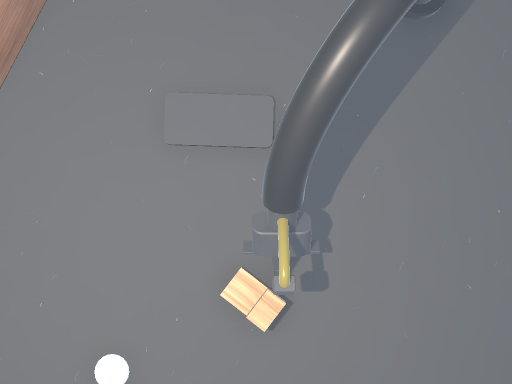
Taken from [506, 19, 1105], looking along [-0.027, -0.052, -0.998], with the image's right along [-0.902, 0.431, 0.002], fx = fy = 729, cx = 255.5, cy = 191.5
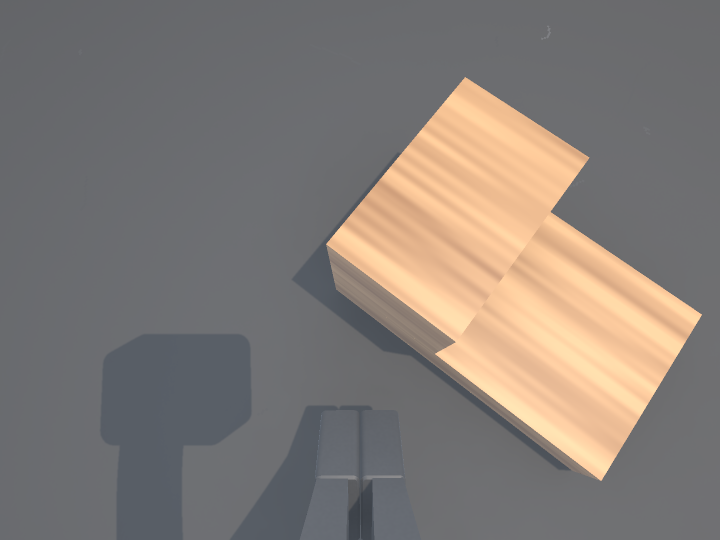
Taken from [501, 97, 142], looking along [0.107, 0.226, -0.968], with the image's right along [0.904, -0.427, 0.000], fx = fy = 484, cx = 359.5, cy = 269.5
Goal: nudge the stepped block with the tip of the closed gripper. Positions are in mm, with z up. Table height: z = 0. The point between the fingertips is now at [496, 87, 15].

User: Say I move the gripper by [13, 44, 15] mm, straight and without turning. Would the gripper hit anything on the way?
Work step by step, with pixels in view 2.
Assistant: Path of the gripper's tip: [359, 440] to [330, 247]
Height above the table: 15 mm to 30 mm
After 28 mm, a finger hits the stepped block at [379, 298].
Answer: Yes
